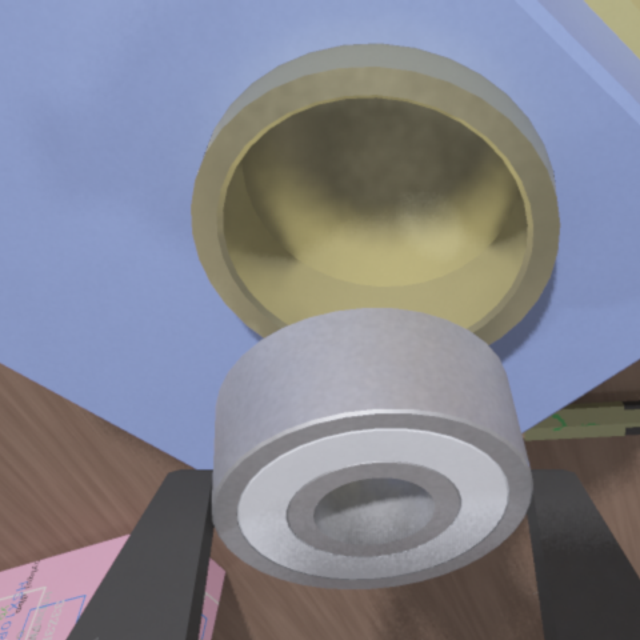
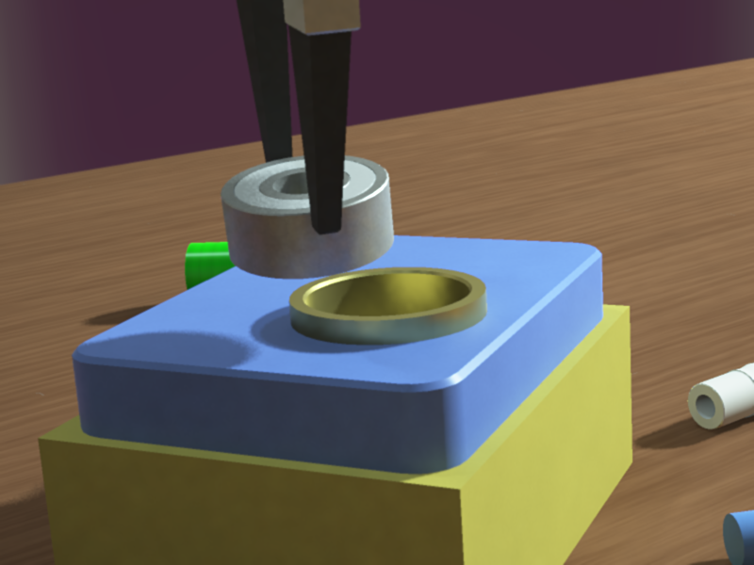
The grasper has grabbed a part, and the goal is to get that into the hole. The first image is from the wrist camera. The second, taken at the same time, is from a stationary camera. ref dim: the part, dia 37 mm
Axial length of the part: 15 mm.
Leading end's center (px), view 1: [364, 413]
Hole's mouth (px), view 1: [373, 242]
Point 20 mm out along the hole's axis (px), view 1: [361, 353]
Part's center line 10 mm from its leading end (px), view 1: [370, 478]
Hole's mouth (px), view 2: [387, 291]
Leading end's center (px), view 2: [311, 244]
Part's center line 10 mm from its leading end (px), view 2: [306, 203]
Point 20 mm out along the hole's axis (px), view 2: [381, 206]
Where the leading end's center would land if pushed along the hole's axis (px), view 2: [316, 301]
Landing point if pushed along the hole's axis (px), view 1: [371, 343]
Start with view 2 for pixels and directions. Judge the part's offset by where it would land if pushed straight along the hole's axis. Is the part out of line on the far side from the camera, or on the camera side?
On the camera side, 3.8 mm.
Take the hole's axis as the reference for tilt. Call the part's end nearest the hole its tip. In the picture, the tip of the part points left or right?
right
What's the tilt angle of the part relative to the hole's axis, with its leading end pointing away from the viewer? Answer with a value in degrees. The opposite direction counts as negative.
9
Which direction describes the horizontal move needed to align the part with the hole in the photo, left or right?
Right
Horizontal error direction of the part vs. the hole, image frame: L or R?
L
